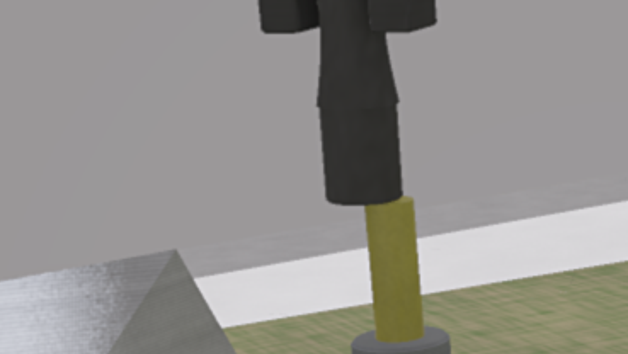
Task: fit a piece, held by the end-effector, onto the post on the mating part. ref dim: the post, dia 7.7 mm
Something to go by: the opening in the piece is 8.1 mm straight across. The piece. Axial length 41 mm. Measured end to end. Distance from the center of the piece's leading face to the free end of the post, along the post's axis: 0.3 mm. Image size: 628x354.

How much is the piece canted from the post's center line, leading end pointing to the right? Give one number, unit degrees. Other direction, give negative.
-1
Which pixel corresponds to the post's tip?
[388, 200]
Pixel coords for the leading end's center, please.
[364, 198]
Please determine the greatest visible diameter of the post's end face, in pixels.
50 px
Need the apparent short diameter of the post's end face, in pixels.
9 px
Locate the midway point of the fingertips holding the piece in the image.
[349, 29]
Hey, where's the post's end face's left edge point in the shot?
[363, 202]
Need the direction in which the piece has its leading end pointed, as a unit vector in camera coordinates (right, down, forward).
[0.03, 0.95, 0.30]
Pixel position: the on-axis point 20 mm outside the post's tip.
[377, 69]
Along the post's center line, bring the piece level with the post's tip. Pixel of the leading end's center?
[364, 200]
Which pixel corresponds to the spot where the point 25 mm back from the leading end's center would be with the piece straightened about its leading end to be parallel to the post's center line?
[350, 35]
